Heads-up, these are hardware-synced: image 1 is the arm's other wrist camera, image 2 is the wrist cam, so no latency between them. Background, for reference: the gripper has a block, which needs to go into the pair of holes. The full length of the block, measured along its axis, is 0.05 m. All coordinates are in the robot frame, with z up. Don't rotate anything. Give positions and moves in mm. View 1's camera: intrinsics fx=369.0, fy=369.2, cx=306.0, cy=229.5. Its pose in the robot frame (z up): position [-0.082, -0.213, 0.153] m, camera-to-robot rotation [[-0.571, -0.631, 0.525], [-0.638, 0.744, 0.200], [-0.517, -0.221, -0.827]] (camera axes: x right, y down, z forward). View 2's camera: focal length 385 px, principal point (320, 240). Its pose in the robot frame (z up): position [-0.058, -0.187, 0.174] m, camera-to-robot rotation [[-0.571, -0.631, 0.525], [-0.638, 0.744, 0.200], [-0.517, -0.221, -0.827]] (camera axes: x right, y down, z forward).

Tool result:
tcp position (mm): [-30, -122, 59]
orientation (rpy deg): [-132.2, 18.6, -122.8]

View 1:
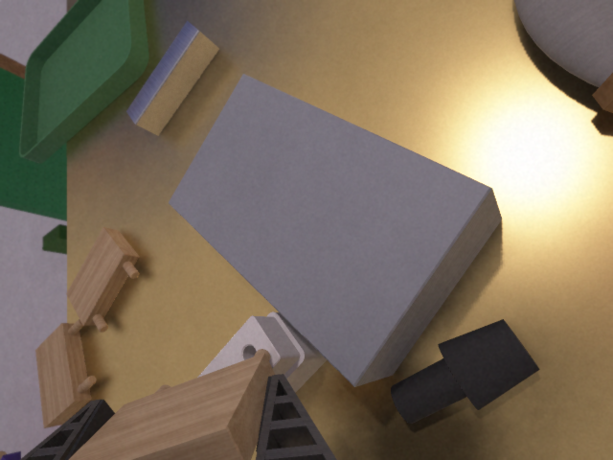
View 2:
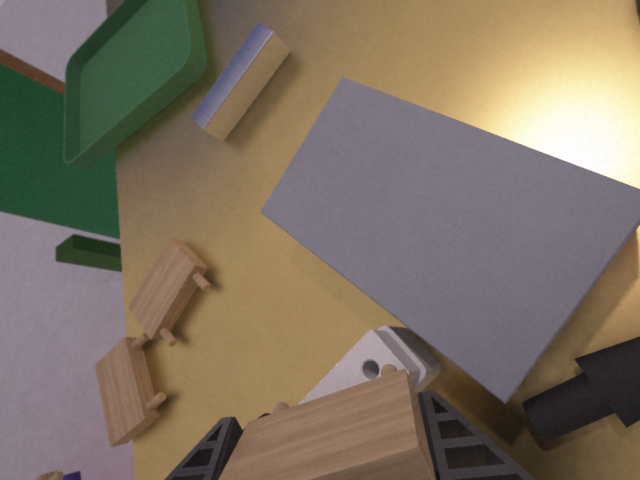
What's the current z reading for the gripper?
59
